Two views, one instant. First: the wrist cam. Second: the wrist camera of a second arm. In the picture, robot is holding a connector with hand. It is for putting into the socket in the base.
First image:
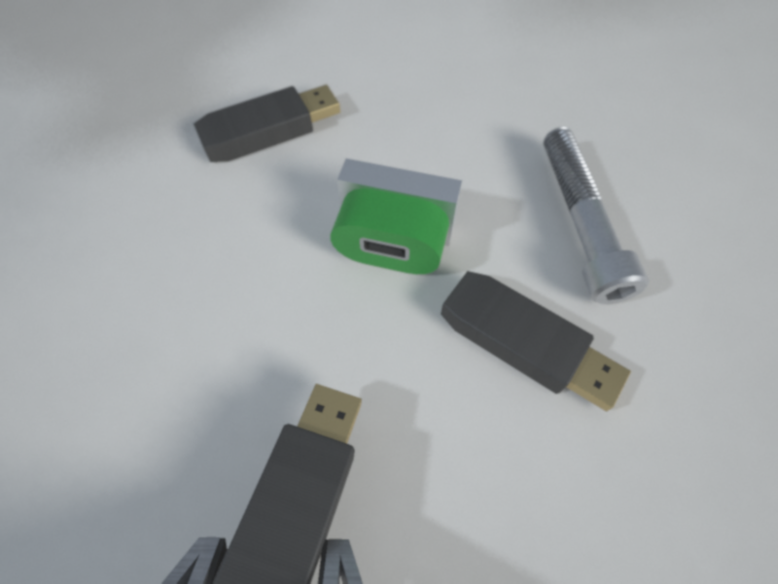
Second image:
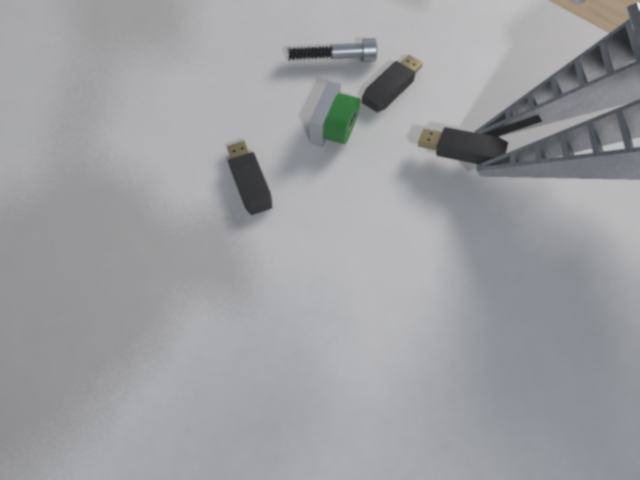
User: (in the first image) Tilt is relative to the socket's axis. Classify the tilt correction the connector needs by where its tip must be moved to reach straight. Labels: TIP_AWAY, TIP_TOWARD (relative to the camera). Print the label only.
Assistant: TIP_TOWARD
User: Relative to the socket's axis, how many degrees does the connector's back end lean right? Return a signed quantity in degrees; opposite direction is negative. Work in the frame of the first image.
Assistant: -3.9
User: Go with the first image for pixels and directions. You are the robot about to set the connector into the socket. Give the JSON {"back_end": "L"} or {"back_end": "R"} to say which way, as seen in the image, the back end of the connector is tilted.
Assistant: {"back_end": "L"}
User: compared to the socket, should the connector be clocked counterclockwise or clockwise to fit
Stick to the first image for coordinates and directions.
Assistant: counterclockwise
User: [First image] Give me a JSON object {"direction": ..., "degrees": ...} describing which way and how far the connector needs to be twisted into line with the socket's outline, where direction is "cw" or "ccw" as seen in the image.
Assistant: {"direction": "ccw", "degrees": 4.1}
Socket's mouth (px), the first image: (384, 249)
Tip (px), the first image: (338, 393)
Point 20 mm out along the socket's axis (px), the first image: (365, 309)
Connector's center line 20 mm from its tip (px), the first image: (306, 474)
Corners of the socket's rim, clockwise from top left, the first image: (363, 239), (405, 248), (405, 258), (364, 249)
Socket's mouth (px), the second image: (352, 119)
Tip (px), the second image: (420, 137)
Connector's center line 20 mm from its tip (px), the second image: (453, 143)
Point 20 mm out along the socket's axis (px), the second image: (383, 127)
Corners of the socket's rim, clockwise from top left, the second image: (355, 109), (355, 115), (349, 129), (349, 124)
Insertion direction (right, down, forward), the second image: [-0.94, -0.29, 0.18]
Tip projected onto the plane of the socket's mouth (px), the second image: (352, 119)
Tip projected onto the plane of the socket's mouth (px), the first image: (384, 249)
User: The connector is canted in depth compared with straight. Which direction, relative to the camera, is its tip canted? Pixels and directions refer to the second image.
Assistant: Away from the camera
